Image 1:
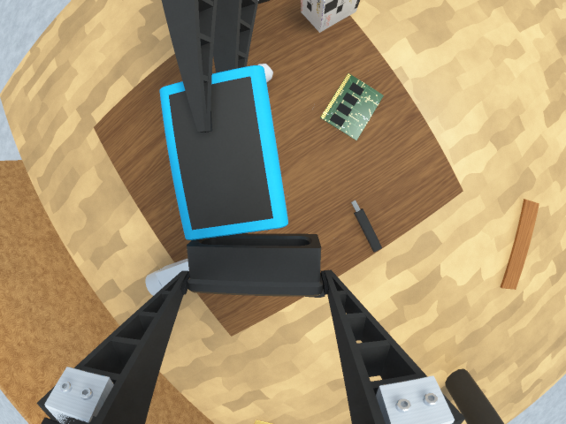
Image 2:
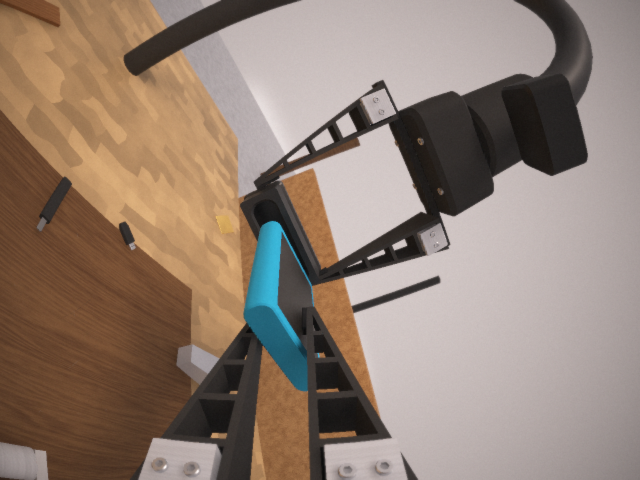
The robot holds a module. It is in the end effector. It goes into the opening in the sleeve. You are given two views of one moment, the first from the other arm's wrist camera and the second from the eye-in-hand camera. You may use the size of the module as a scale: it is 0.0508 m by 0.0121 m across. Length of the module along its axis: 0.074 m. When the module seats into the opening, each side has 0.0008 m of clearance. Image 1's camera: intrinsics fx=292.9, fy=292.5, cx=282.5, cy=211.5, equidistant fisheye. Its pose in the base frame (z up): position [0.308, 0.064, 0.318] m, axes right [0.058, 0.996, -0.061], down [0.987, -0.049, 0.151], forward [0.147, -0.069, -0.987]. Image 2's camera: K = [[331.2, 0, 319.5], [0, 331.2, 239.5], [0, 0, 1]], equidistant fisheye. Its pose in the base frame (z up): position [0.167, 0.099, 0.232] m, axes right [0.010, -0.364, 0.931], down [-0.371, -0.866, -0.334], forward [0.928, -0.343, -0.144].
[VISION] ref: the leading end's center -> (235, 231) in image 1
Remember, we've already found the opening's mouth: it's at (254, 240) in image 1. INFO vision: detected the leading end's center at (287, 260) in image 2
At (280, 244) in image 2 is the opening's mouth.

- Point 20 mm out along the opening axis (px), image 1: (253, 198)
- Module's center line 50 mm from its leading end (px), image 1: (217, 126)
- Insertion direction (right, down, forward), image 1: [0.00, 0.98, 0.20]
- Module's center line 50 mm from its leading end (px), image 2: (286, 315)
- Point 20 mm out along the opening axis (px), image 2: (276, 256)
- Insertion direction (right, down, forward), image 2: [-0.02, -0.30, 0.95]
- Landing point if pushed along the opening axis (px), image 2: (287, 257)
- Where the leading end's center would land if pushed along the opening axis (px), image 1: (236, 240)
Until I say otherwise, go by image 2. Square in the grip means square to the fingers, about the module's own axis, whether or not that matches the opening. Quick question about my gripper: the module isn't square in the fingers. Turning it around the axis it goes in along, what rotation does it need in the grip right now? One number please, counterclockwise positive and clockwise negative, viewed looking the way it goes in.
-21°
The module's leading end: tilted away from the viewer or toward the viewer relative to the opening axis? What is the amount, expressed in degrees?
Toward, 7°
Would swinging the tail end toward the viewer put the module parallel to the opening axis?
Yes
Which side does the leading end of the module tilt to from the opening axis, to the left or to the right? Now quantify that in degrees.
Left, 5°
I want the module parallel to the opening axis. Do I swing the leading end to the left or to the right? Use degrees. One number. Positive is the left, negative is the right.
-5
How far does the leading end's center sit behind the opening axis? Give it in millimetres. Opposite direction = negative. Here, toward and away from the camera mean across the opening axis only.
+6.6
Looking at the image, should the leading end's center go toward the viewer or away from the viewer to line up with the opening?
Toward
